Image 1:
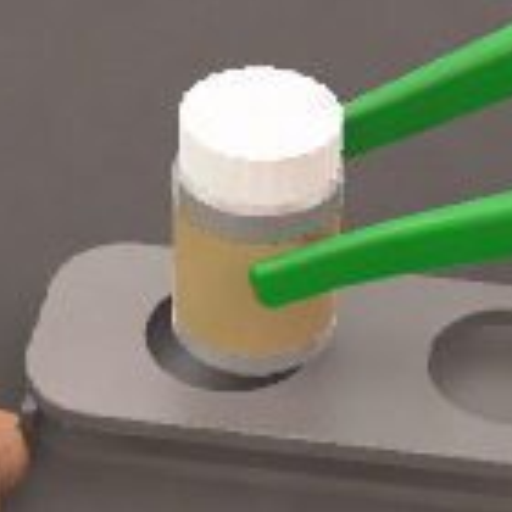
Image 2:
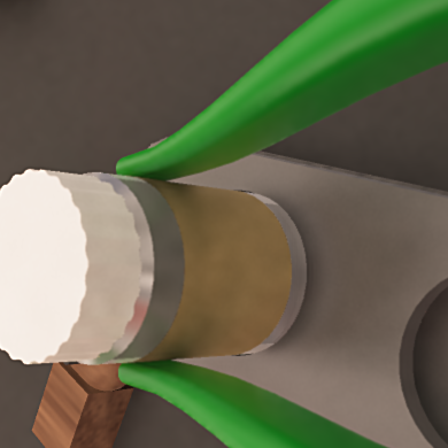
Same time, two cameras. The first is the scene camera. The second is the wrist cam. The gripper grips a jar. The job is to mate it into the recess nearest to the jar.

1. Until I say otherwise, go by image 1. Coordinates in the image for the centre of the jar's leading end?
(253, 327)
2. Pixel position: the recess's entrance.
(230, 333)
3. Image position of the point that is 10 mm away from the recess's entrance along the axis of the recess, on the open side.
(231, 300)
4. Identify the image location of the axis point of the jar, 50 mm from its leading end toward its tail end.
(260, 151)
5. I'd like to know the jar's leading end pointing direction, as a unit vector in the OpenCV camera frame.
[-0.07, 0.81, 0.59]
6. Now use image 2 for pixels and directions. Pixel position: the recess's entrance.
(233, 272)
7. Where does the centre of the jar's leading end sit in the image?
(245, 273)
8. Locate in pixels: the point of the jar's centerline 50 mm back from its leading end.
(72, 267)
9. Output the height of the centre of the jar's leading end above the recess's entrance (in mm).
1.3 mm
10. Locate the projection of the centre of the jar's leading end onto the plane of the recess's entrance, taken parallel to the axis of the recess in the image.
(249, 273)
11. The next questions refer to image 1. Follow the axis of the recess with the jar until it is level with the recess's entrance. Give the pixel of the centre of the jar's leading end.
(253, 332)
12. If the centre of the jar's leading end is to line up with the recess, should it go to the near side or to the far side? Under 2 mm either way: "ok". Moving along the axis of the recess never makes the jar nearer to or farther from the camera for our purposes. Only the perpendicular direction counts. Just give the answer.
ok
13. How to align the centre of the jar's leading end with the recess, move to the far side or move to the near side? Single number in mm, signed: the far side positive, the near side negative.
-0.6
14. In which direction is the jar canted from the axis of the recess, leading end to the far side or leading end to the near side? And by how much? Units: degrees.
Near side, 2°
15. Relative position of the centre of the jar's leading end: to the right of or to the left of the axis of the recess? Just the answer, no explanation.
Right
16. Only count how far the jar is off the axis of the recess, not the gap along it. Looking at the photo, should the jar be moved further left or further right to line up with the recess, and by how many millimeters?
Further left, 5.1 mm
